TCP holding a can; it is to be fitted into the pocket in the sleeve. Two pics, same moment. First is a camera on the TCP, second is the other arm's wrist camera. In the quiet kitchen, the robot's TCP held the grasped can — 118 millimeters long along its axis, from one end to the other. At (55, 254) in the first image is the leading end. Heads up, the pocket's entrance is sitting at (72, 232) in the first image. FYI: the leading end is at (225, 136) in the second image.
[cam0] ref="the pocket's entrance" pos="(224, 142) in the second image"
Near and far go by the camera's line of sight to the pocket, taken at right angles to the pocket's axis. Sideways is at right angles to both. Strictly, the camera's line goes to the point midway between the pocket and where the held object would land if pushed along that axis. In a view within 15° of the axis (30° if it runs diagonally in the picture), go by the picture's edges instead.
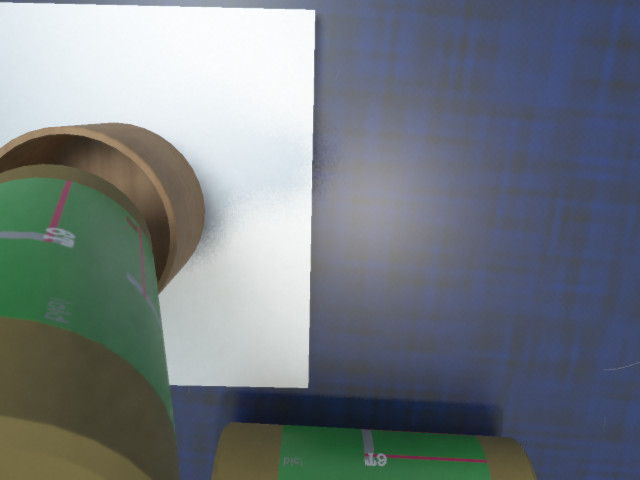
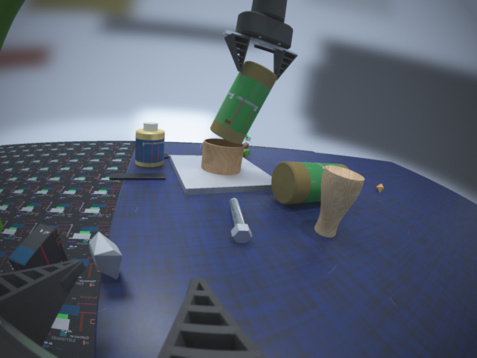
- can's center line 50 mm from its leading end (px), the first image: (30, 337)
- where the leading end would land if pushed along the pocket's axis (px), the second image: (224, 143)
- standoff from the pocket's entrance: 9.9 mm
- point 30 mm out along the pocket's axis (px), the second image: (226, 123)

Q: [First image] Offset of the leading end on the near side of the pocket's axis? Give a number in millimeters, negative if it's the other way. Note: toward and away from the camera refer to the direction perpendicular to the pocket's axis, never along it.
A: -3.1

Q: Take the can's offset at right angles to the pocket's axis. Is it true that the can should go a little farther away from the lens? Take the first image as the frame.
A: No
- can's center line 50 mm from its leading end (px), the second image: (240, 107)
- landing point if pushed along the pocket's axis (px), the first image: (69, 246)

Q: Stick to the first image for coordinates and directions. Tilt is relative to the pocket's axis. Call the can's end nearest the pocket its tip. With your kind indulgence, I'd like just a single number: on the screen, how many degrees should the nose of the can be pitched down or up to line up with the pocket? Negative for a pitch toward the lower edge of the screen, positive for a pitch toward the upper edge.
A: -15°

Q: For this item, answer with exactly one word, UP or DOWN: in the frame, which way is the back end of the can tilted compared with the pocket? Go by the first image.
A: DOWN
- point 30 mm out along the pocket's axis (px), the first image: (23, 257)

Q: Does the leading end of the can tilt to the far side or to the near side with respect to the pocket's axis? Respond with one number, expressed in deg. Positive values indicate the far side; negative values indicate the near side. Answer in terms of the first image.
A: 13
